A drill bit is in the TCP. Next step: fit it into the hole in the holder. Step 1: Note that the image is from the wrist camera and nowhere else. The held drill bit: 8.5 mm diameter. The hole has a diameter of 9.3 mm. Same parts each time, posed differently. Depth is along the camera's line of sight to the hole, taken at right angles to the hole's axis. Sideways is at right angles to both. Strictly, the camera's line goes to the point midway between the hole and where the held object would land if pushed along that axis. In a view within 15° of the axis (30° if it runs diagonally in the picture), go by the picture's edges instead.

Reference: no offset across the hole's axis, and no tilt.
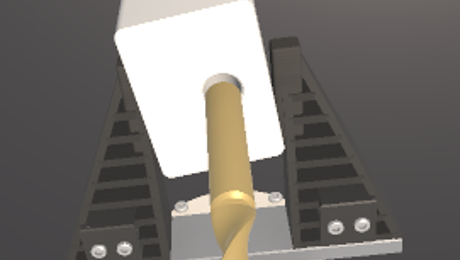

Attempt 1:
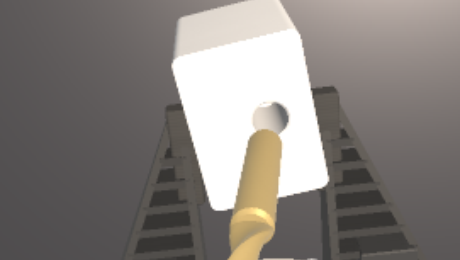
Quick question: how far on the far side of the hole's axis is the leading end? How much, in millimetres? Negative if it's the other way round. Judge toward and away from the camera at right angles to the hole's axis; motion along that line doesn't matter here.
2.9
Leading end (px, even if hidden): (265, 144)
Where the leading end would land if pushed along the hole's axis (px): (262, 133)

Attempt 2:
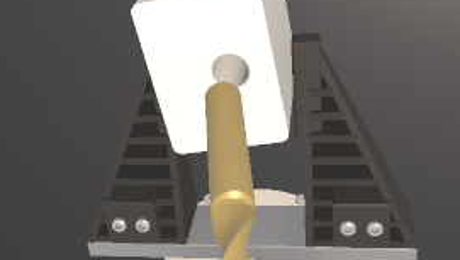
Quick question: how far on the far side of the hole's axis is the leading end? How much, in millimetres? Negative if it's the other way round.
0.1
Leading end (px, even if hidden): (222, 95)
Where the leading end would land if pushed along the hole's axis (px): (229, 73)

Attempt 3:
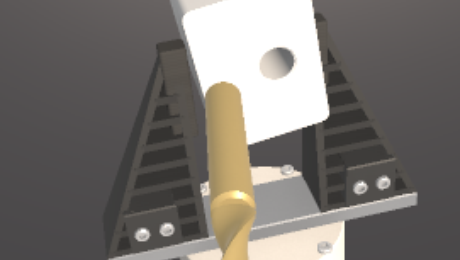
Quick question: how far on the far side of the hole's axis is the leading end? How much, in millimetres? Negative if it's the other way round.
-8.3
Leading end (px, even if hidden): (222, 95)
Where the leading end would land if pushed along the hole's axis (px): (211, 67)

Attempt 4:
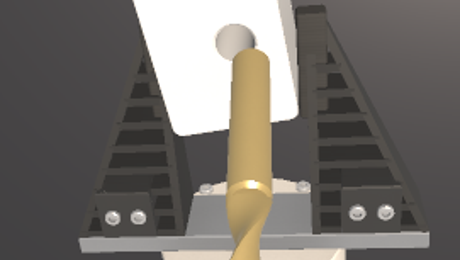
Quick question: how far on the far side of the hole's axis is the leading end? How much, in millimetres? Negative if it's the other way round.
1.2
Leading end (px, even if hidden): (251, 61)
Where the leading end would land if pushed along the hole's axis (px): (252, 52)

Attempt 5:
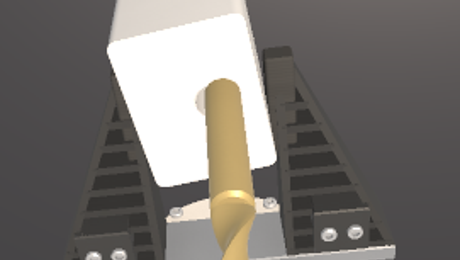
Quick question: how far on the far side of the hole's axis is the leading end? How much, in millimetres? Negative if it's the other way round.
-3.7
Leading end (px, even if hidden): (222, 92)
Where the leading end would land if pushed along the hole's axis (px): (222, 89)

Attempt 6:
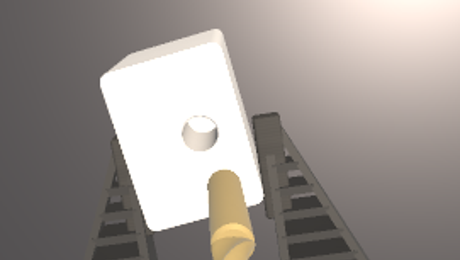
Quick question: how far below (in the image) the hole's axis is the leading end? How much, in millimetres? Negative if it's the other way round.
11.5
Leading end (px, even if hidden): (224, 184)
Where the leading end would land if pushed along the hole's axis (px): (224, 178)

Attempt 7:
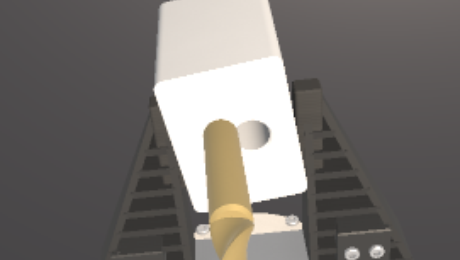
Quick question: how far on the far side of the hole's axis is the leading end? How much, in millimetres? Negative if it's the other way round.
-6.3
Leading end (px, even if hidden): (220, 133)
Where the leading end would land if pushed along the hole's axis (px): (219, 120)
